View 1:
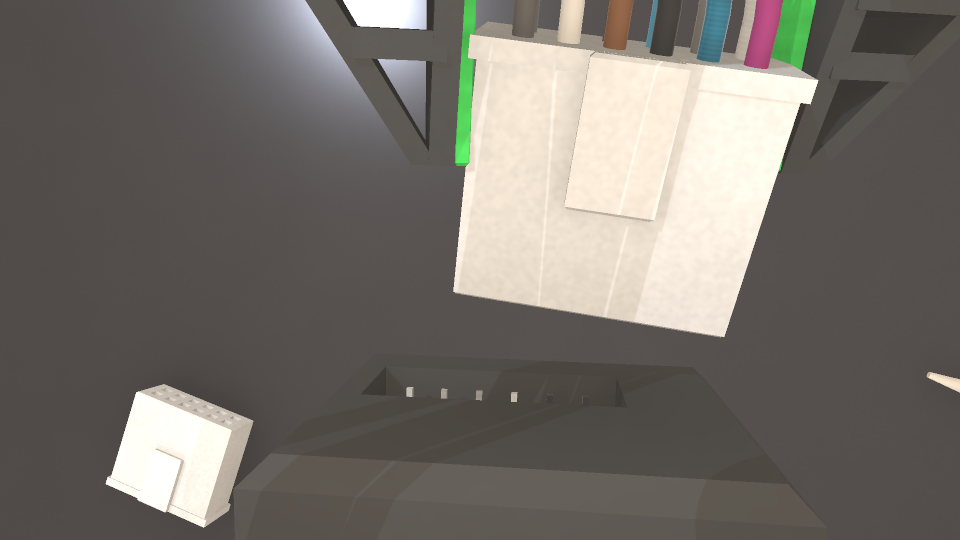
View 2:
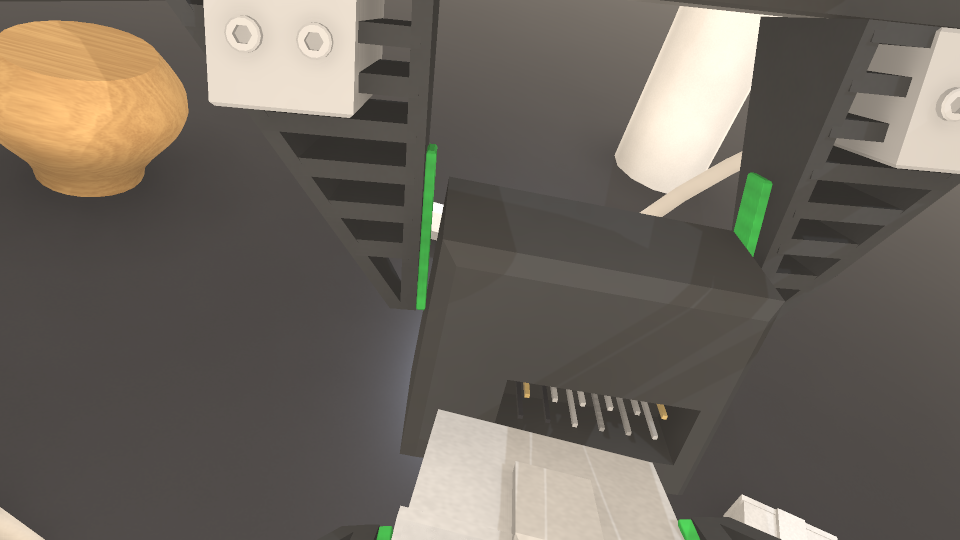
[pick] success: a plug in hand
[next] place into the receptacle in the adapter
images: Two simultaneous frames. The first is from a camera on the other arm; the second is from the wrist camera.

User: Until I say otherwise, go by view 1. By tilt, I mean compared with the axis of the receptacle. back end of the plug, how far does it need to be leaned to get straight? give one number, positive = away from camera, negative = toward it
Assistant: +19°
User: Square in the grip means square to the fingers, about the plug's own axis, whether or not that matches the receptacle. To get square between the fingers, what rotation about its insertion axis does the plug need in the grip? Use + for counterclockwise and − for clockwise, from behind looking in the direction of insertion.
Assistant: 15°
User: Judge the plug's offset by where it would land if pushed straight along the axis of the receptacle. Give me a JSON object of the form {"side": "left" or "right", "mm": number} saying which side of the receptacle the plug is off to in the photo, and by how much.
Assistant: {"side": "right", "mm": 9.9}
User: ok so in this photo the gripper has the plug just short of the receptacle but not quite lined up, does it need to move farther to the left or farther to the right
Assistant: farther to the left
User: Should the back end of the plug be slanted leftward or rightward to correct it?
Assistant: It should be slanted leftward.
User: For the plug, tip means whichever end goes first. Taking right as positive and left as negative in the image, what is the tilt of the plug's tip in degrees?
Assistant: -7°
